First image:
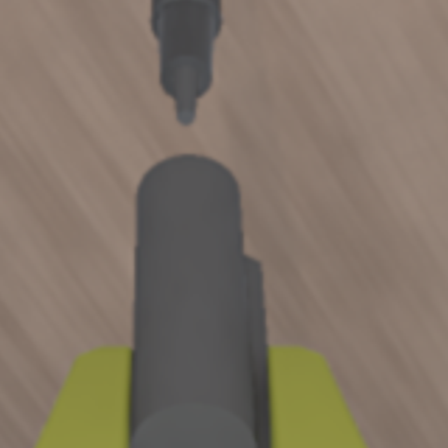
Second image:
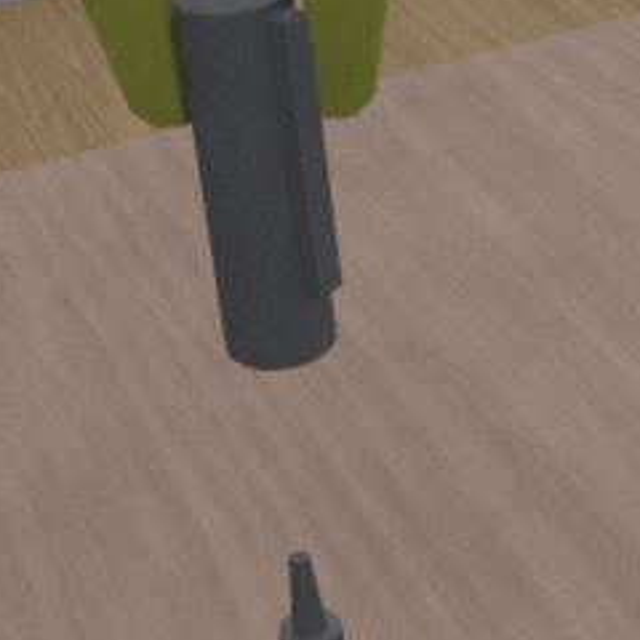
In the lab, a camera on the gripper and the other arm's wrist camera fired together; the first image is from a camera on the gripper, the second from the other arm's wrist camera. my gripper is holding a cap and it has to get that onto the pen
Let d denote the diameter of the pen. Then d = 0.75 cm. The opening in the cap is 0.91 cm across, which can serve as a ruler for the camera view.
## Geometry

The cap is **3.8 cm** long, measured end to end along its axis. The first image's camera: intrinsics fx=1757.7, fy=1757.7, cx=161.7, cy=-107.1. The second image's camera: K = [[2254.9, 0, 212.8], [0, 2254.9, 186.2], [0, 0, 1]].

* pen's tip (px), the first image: [185, 118]
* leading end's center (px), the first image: [188, 195]
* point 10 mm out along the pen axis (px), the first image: [185, 166]
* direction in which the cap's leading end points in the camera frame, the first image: [0.00, -0.45, 0.89]
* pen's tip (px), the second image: [298, 556]
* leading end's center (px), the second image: [281, 343]
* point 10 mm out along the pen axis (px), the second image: [286, 474]
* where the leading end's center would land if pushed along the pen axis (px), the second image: [310, 529]
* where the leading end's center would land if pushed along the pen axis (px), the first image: [188, 83]

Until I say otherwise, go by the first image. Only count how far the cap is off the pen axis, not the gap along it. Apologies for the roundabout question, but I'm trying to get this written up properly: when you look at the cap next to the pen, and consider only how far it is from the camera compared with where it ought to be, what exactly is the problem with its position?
It's too close to the camera

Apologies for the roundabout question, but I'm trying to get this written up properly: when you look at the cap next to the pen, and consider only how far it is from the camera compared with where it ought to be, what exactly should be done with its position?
Move it farther from the camera

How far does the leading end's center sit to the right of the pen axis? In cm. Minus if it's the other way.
+0.03

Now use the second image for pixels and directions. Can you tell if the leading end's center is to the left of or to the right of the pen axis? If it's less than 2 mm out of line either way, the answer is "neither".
neither
